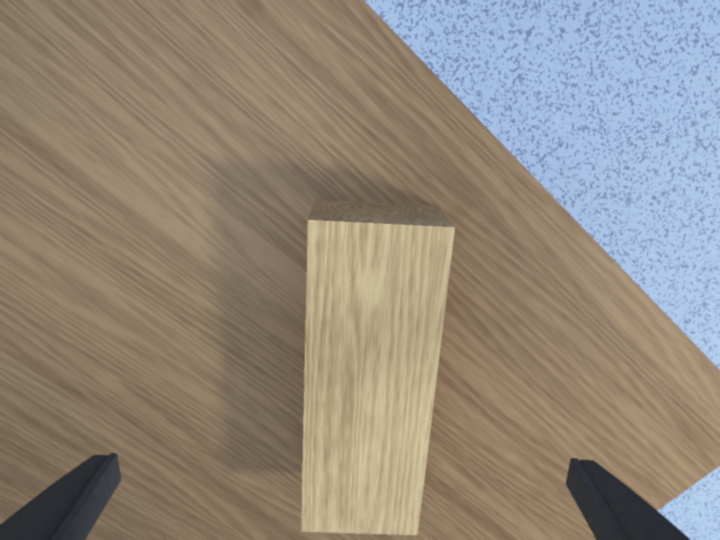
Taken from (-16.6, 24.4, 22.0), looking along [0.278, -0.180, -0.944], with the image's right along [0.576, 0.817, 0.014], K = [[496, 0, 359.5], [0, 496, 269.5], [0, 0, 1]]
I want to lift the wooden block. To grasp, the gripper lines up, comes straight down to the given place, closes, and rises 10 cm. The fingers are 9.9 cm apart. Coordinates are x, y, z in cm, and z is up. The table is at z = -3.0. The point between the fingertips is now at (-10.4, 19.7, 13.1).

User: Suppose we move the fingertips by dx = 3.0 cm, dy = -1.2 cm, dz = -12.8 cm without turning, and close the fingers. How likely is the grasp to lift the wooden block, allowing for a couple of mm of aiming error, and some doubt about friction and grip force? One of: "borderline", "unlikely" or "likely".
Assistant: likely

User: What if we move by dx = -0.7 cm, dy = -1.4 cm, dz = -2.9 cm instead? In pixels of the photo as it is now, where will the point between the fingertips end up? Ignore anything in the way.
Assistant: (290, 403)
